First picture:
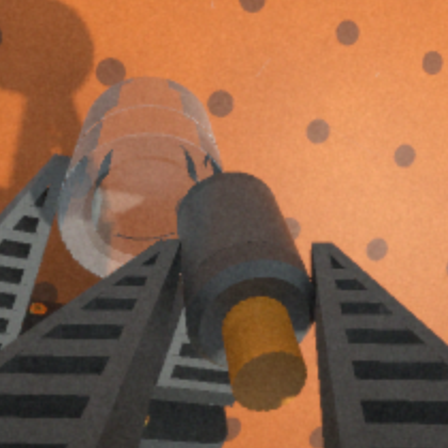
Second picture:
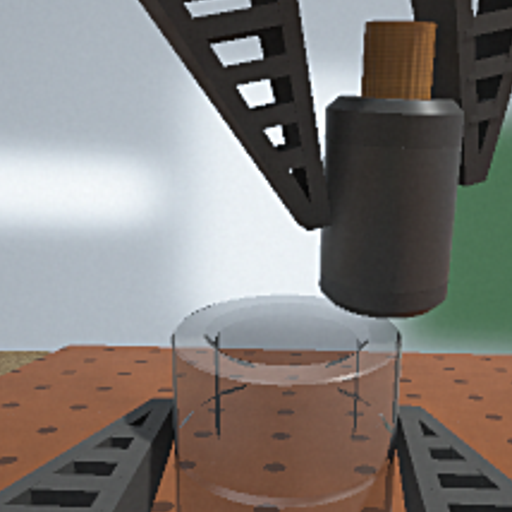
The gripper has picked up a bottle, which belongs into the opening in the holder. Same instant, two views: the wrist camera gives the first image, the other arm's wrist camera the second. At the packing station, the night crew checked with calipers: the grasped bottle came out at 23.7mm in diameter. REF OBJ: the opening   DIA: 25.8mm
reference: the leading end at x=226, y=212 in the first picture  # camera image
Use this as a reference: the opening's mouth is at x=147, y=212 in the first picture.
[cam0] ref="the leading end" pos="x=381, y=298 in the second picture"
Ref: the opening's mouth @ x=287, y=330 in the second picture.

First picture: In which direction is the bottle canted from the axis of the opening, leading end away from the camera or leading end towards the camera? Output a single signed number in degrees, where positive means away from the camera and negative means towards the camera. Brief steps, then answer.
If it were straight, the bottle would be seen about 31° from end-on
It's seen about 33° from end-on
Its tail end leans 33 - 31 = 2° away from the camera, so its leading end points towards the camera
Final answer: -2
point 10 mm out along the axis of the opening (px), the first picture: x=147, y=235
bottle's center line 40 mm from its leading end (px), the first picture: x=259, y=340
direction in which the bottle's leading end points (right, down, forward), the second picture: [-0.04, 0.97, 0.25]
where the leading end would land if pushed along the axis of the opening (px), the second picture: x=380, y=319
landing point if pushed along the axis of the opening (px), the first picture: x=224, y=203
